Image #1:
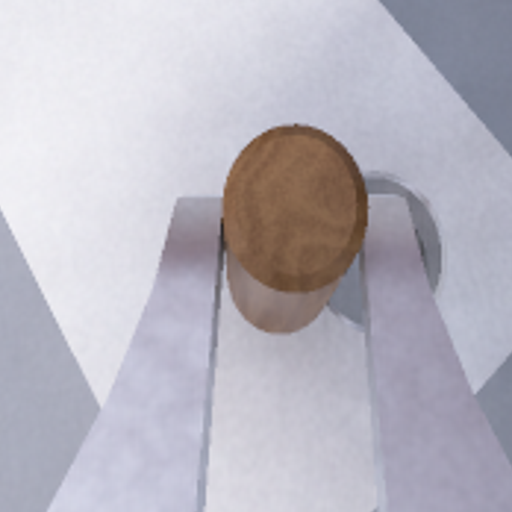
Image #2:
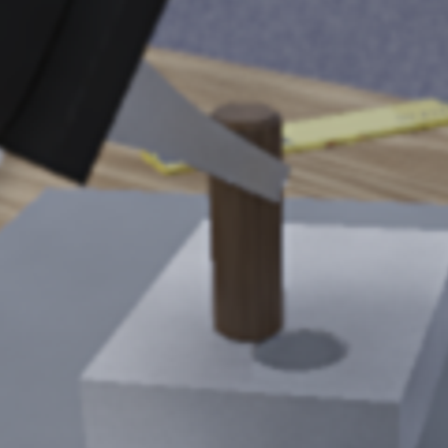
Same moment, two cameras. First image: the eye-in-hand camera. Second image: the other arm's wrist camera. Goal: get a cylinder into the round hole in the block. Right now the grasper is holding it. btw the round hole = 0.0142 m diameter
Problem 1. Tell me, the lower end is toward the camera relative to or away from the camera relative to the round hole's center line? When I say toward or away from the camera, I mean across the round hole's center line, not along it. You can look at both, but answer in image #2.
away
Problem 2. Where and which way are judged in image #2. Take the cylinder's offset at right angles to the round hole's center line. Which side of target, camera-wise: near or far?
Far.
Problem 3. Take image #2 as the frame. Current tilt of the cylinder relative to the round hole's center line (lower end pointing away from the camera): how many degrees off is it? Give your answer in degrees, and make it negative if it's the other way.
1.9
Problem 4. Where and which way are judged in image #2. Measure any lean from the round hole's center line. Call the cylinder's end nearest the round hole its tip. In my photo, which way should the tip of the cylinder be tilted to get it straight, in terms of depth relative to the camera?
Toward the camera
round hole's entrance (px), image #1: x=378, y=249
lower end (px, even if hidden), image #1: x=280, y=268
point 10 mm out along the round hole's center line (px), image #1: x=385, y=234
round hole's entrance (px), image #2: x=299, y=349
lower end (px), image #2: x=248, y=329
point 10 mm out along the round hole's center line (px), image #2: x=297, y=290
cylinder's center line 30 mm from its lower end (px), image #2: x=244, y=152
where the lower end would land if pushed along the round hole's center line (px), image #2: x=248, y=332
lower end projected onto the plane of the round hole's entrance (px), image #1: x=280, y=269
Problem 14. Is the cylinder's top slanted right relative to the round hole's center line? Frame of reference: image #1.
yes
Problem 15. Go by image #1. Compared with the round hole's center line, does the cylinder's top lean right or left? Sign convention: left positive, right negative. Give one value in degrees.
-2.5
